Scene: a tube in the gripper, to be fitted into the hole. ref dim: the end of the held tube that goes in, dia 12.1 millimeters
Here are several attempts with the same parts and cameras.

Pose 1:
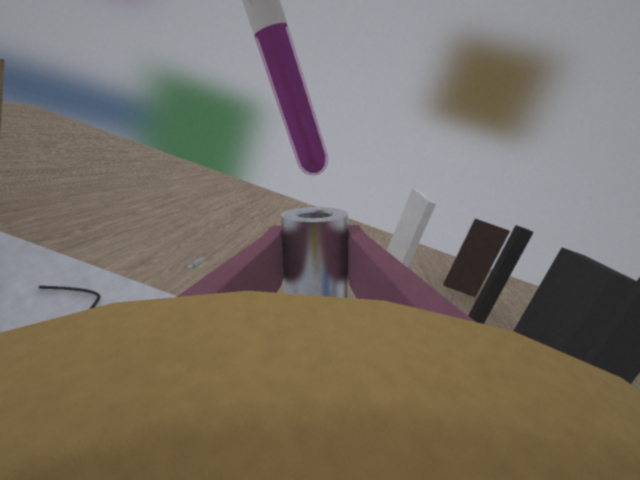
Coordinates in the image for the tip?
(317, 174)

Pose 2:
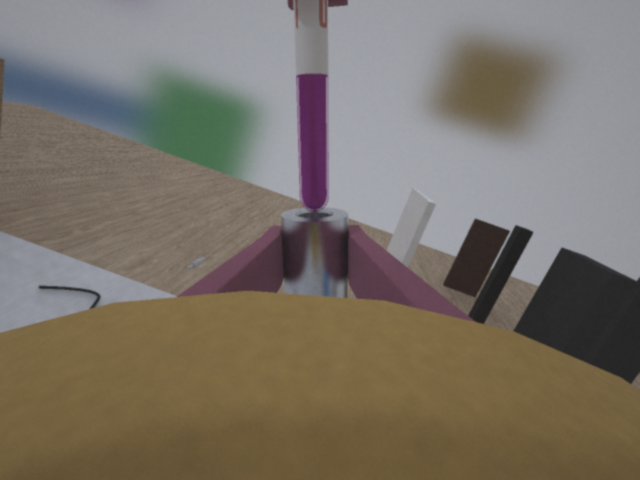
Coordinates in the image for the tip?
(314, 211)

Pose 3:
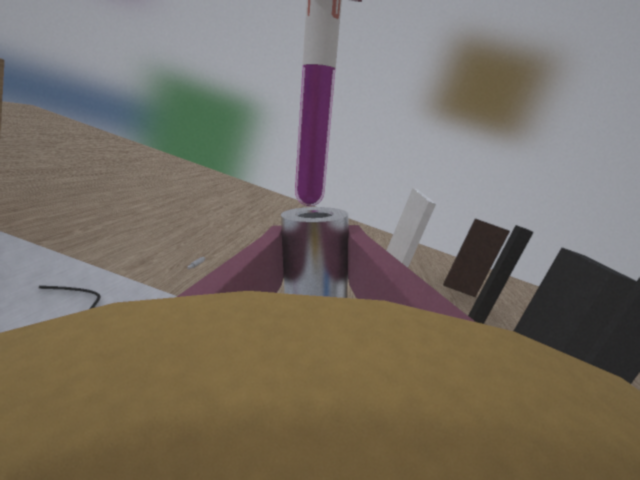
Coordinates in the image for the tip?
(308, 205)

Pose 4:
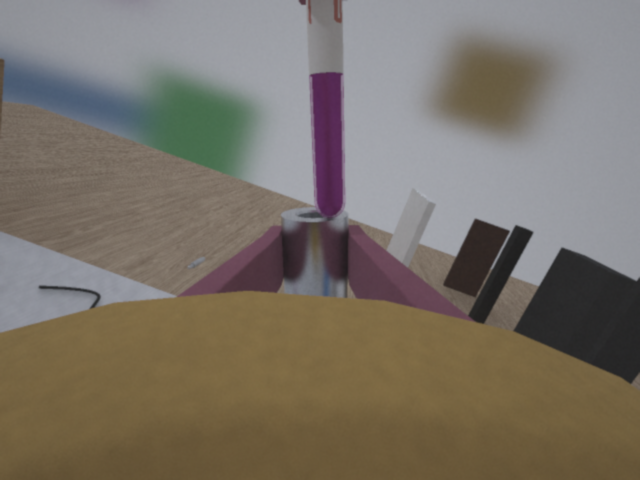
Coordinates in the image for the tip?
(330, 217)

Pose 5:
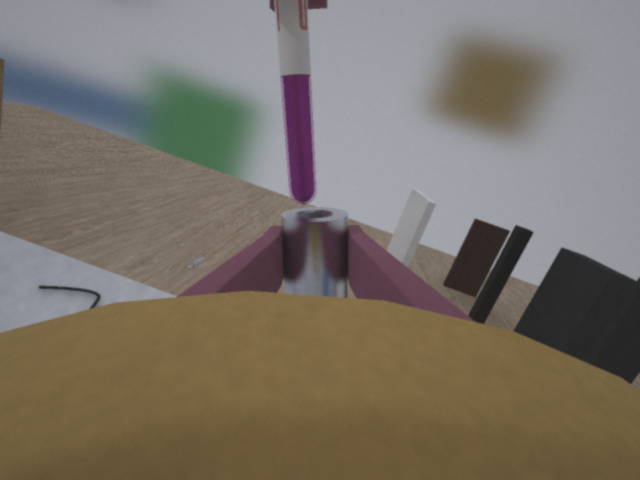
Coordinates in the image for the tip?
(303, 203)

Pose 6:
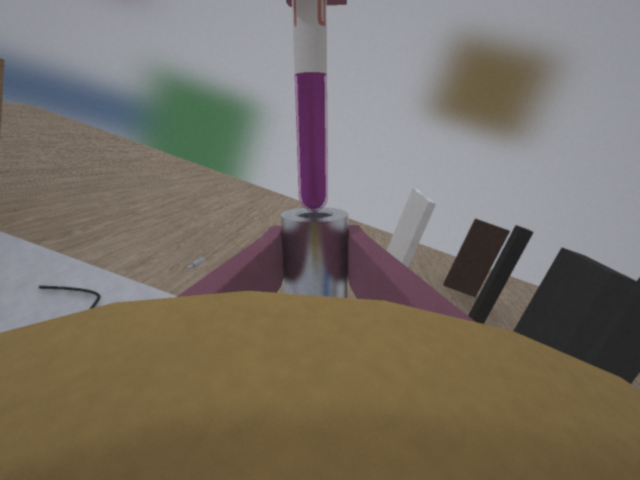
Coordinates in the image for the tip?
(313, 210)

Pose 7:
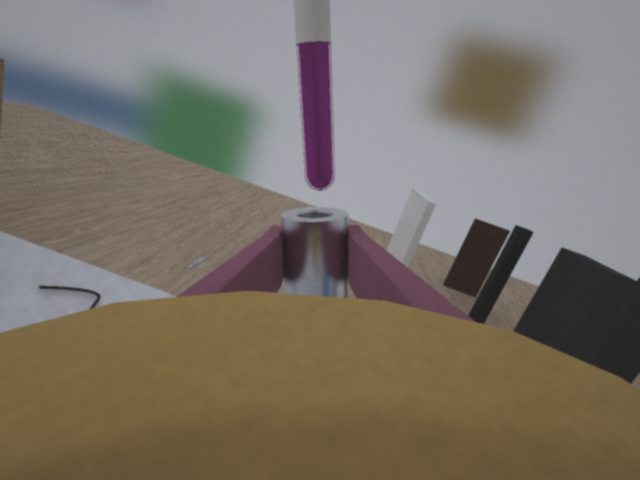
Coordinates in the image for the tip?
(320, 190)
